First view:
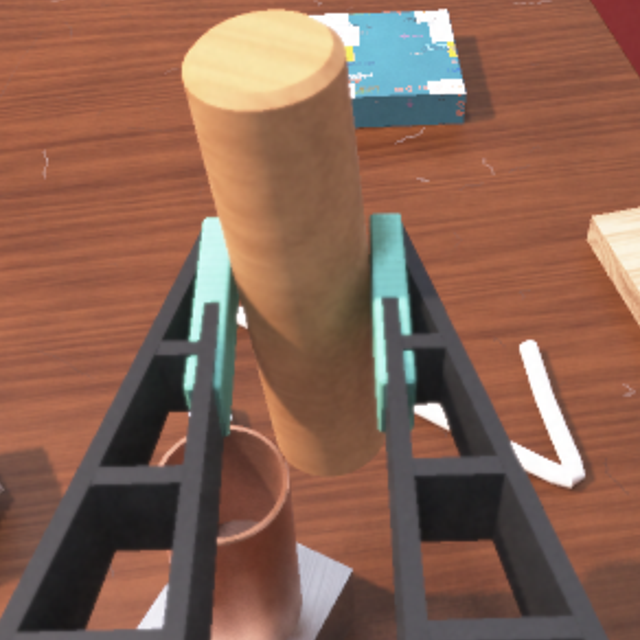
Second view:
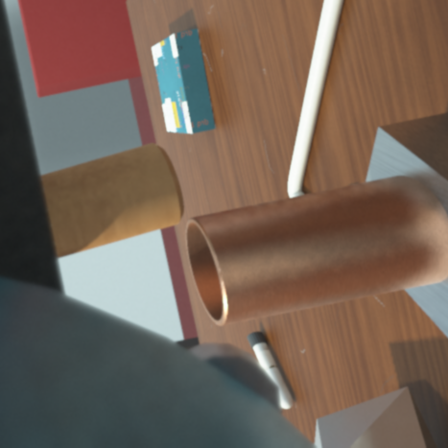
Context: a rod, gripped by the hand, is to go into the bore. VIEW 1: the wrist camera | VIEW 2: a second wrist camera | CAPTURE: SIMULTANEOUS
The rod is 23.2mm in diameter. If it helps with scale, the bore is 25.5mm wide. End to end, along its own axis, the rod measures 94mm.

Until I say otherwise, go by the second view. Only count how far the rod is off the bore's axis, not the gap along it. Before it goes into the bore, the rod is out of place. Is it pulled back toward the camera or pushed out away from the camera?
Pushed out
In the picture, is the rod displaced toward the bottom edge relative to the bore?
No
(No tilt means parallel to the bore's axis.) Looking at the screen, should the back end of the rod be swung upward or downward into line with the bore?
upward
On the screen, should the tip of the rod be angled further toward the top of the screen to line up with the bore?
No
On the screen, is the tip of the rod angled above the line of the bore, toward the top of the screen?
Yes
